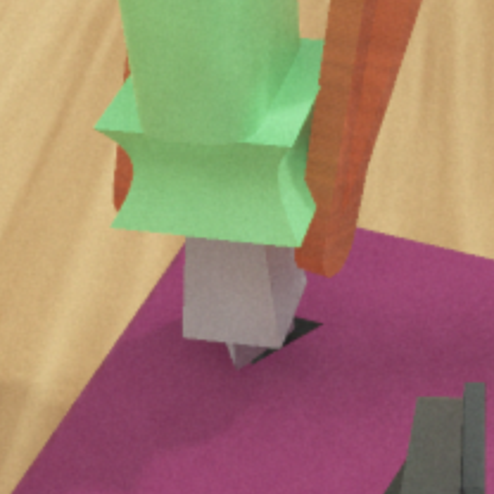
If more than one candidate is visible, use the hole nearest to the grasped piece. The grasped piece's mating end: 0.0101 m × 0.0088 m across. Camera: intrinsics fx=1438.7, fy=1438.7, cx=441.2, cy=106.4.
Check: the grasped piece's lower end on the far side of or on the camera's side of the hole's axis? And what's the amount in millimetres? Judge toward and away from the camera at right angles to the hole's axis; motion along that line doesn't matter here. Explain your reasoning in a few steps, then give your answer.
Leading end at (249, 341), hole at (271, 329)
Gap along the axis ≈ 0.6 mm
Pushed straight in, it lands at (249, 344)
Its miss has a component of 15.4 px towards the camera
Scale that way ≈ 5.33 px/mm
Offset = 15.4 / 5.33 = 2.9 mm
Answer: 2.9 mm to the camera's side
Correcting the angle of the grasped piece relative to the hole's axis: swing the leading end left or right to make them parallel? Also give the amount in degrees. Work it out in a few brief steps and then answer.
Leading end at (249, 341)
30 mm back along its center line: (229, 144)
If it were straight, that would be at (253, 148)
The difference has a component of 24.0 px left
At about 8.71 px/mm, that's 24.0 / 8.71 = 2.8 mm
Its back end leans asin(2.8 / 30) = 5° that way, so its leading end points right
Answer: 5° left
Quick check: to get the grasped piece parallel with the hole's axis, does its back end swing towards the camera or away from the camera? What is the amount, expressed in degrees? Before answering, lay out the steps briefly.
Leading end at (249, 341)
30 mm back along its center line: (229, 144)
If it were straight, that would be at (253, 148)
The difference has a component of 3.9 px away from the camera
At about 4.95 px/mm, that's 3.9 / 4.95 = 0.8 mm
Its back end leans asin(0.8 / 30) = 2° that way, so its leading end points towards the camera
Answer: 2° towards
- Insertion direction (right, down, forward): [-0.09, 0.83, 0.54]
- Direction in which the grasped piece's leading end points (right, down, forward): [0.01, 0.85, 0.53]
